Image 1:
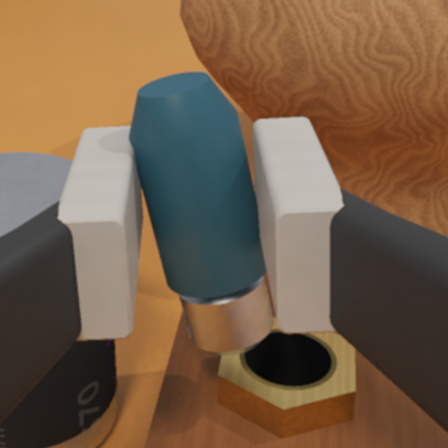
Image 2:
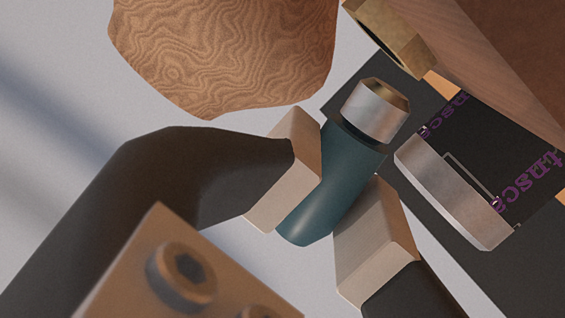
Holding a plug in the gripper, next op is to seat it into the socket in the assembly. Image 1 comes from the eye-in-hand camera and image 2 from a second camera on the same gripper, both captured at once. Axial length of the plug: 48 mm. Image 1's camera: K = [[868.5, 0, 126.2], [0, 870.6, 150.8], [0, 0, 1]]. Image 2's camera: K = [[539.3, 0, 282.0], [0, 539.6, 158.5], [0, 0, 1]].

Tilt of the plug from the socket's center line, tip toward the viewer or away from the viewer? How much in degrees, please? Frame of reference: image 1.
3° toward
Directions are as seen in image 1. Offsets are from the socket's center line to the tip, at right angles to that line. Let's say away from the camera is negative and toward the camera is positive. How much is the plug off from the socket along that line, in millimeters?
+3.1 mm
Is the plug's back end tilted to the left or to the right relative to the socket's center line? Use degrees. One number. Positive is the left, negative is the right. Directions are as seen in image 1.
13
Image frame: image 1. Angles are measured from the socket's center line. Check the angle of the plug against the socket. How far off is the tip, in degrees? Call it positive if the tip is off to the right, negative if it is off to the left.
+13°
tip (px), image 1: x=233, y=337
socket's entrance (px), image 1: x=287, y=357
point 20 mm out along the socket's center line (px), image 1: x=292, y=265
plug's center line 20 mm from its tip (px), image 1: x=210, y=239
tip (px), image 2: x=390, y=88
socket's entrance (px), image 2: x=379, y=42
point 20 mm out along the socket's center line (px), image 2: x=323, y=99
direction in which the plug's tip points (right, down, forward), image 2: [0.52, -0.80, -0.31]
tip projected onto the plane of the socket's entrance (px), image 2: x=408, y=71
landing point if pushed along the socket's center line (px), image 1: x=233, y=364
